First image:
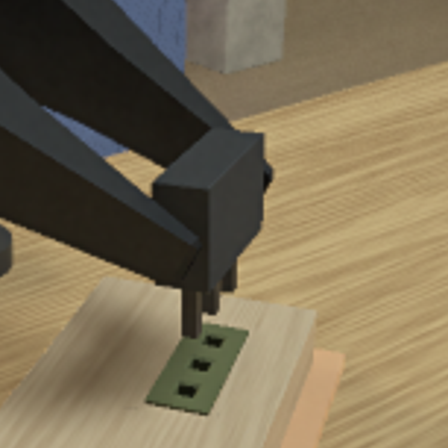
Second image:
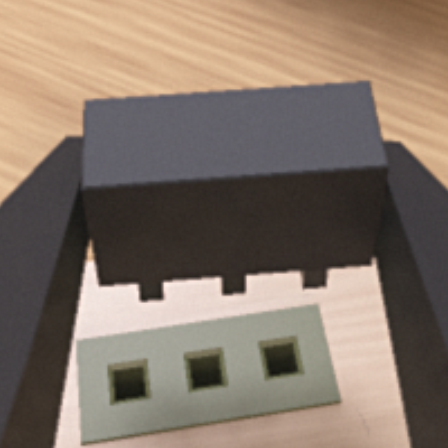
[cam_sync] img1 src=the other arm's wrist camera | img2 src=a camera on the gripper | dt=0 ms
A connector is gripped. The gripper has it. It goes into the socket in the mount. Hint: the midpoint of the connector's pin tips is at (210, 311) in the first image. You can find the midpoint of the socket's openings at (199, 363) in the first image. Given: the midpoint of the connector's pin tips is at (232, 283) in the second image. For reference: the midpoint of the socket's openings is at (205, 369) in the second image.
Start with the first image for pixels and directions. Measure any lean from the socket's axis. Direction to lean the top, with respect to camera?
Toward the camera.
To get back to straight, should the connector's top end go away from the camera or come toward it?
Toward
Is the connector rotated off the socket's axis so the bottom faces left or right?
Right
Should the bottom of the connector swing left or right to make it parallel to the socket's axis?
Left
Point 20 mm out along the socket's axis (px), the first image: (201, 293)
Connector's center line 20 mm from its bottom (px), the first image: (210, 234)
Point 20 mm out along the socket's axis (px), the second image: (205, 304)
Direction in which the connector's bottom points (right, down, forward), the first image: [0.06, 0.89, 0.46]
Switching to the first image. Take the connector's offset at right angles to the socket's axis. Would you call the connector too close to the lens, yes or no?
Yes
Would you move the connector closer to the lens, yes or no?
No
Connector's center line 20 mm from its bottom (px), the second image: (232, 212)
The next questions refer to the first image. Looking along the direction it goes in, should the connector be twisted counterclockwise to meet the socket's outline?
Yes.
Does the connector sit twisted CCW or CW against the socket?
It sits twisted 5° CW.
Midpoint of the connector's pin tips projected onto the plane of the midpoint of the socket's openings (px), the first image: (208, 375)
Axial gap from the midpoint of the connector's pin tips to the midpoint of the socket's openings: 18.2 mm
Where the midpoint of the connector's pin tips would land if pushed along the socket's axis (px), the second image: (231, 342)
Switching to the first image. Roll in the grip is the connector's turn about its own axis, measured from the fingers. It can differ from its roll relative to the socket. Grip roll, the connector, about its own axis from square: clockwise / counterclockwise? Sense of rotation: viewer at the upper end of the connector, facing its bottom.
Counterclockwise
